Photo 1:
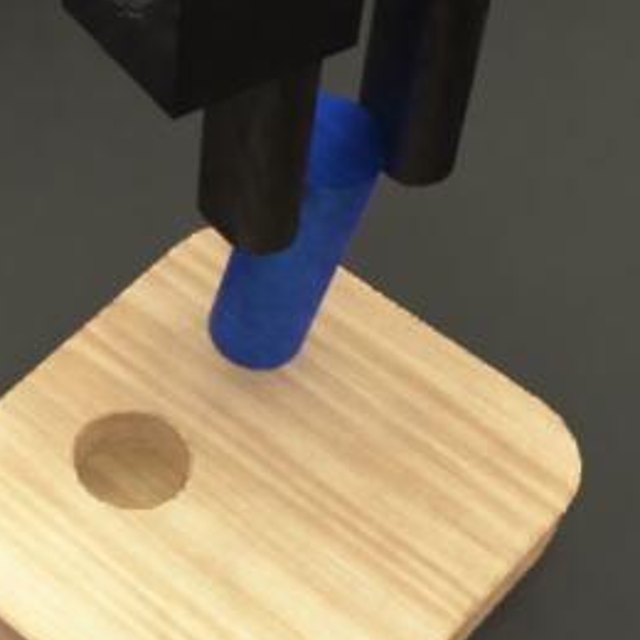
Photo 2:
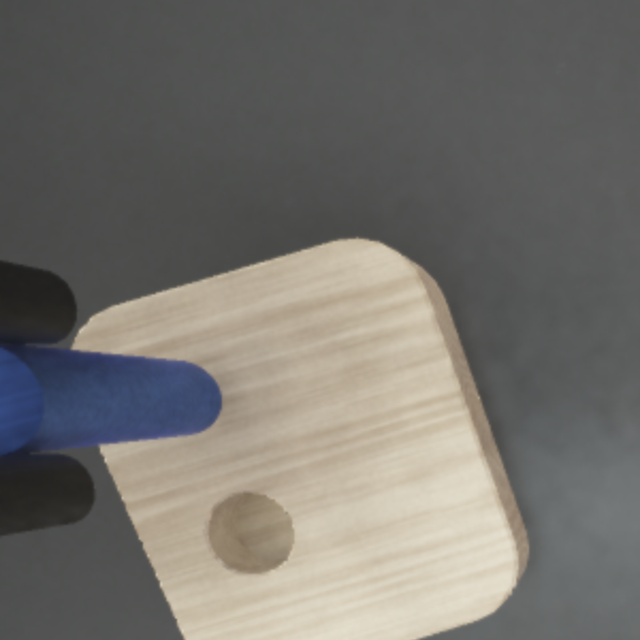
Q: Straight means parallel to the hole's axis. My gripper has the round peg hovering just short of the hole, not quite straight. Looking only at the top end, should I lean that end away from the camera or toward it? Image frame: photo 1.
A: Away from the camera.

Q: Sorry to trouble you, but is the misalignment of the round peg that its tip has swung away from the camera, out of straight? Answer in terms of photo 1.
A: Yes

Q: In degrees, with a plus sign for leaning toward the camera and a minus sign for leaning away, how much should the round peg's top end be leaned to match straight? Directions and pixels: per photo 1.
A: -6°

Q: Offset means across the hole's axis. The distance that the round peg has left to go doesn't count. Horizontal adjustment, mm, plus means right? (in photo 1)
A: -10.2 mm

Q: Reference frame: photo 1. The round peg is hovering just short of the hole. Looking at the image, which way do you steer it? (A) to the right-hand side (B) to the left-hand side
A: B

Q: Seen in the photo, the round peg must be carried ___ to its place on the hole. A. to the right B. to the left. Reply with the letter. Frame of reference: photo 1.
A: B

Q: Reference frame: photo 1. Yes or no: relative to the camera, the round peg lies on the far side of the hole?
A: Yes

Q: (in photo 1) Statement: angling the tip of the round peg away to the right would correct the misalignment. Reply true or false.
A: true

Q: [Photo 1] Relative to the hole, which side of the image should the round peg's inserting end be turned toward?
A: Right

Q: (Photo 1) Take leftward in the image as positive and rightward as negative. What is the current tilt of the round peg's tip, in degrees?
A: 5°
